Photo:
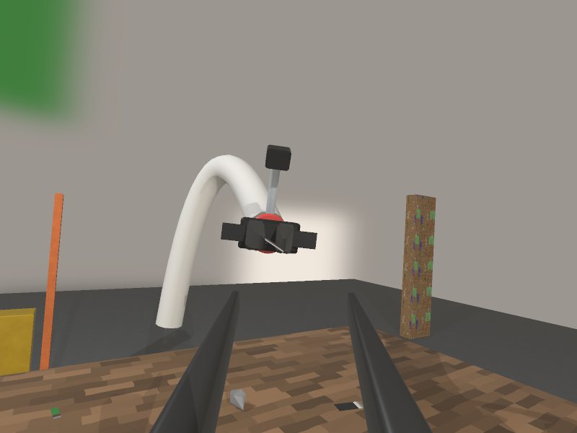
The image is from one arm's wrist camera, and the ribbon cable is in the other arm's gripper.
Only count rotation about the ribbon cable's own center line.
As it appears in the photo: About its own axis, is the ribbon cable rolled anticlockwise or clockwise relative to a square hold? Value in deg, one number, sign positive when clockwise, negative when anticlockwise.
28
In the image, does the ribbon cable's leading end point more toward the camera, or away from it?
toward
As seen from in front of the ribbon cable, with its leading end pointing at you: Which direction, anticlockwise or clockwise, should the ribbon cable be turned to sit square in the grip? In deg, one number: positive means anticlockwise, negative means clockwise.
28
